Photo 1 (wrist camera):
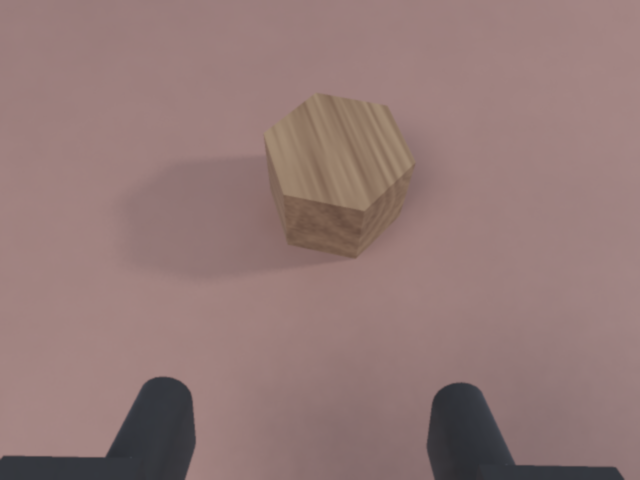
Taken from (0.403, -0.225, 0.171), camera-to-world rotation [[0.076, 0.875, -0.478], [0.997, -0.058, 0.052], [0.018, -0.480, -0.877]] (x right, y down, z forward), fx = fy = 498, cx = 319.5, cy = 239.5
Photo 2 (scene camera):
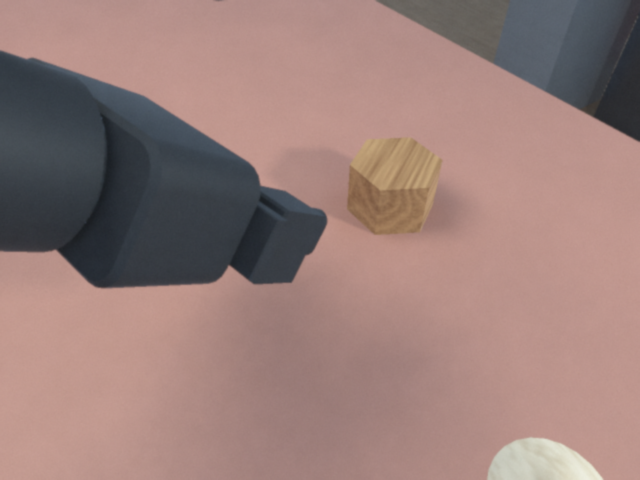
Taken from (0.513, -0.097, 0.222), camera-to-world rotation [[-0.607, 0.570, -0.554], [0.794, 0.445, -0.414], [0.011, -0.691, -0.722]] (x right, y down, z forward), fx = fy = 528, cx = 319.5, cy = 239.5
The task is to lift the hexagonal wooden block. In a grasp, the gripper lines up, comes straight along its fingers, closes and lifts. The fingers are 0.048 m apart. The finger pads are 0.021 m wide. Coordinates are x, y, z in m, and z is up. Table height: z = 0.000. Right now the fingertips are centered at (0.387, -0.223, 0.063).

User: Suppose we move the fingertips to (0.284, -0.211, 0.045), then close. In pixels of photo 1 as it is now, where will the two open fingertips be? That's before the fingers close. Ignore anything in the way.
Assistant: (257, 105) and (399, 109)

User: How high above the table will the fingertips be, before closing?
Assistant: 0.045 m

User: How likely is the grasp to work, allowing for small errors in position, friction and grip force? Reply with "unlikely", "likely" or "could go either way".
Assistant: unlikely
